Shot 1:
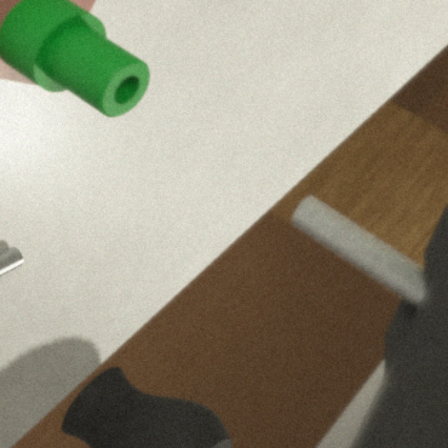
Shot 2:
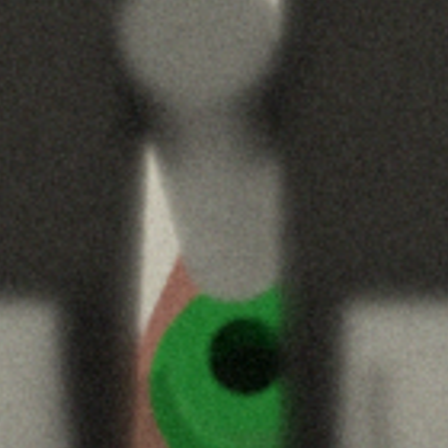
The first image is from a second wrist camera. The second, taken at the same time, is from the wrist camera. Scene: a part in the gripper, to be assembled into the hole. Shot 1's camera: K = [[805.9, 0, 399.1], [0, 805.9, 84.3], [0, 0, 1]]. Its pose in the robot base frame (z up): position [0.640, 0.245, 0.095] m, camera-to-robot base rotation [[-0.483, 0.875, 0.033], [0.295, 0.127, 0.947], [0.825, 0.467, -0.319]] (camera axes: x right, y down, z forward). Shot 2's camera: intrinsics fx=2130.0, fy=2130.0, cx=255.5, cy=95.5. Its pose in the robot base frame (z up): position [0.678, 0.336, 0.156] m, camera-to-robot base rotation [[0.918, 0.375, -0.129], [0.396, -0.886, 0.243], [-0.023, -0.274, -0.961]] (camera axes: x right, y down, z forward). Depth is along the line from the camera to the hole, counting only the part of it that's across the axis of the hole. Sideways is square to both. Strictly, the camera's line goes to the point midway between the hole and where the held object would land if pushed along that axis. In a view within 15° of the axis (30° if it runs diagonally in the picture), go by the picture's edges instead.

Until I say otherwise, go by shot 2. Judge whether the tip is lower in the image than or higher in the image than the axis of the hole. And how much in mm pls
Lower, 0.6 mm
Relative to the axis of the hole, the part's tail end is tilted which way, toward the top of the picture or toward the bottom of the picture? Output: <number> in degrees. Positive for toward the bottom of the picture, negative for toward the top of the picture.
0
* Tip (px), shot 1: (302, 210)
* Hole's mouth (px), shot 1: (127, 89)
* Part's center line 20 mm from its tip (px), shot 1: (417, 285)
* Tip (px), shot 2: (234, 250)
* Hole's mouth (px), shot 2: (246, 355)
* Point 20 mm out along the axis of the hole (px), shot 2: (236, 299)
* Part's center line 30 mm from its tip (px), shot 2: (205, 74)
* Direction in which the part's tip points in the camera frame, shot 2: [0.02, 0.27, 0.96]
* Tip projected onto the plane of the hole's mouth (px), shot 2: (252, 365)
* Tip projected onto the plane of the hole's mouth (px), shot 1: (123, 92)
